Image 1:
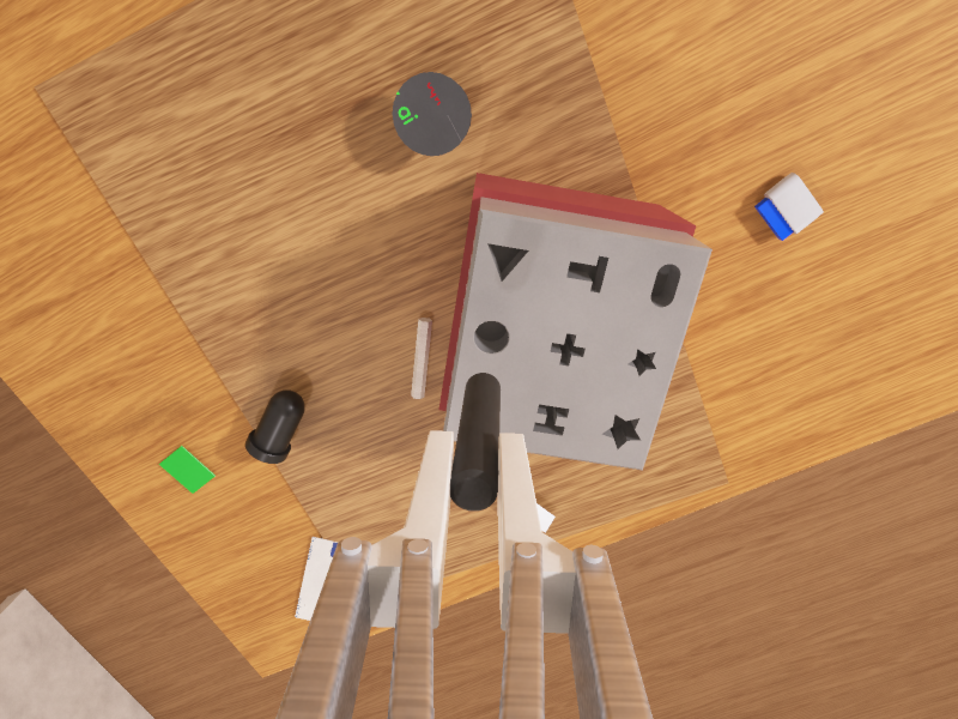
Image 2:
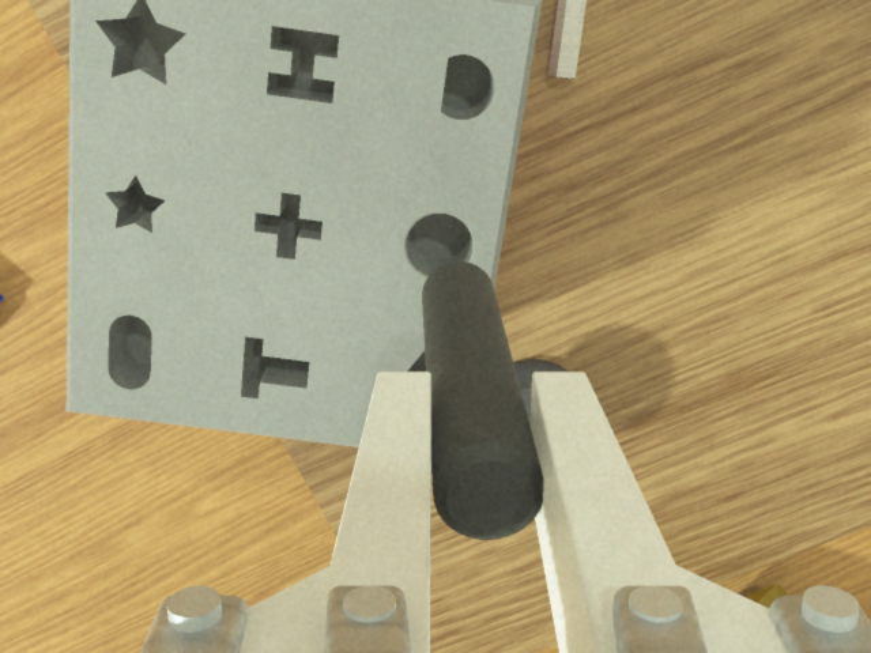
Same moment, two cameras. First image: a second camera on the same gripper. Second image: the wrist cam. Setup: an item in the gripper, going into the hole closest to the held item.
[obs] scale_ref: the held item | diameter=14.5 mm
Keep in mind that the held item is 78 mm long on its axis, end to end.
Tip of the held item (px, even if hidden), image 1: [483, 387]
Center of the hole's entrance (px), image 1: [491, 337]
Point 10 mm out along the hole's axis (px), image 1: [491, 345]
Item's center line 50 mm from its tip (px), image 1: [477, 447]
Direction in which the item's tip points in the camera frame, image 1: [0.04, -0.36, 0.93]
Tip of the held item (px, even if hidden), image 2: [457, 293]
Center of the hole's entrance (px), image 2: [439, 246]
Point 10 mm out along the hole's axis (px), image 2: [439, 257]
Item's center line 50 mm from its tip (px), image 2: [475, 403]
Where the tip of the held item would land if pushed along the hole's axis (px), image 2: [453, 231]
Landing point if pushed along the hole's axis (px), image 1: [483, 344]
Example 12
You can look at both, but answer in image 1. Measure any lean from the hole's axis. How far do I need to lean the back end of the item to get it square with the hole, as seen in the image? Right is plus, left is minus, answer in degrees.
2°
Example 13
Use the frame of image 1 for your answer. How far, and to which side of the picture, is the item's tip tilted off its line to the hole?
2° to the right
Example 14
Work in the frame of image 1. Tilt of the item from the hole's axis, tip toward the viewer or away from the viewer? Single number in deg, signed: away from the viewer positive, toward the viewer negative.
2
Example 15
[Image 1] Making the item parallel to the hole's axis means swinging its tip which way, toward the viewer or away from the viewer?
Toward
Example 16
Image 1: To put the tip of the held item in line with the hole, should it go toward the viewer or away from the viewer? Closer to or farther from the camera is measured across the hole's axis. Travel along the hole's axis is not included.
Toward
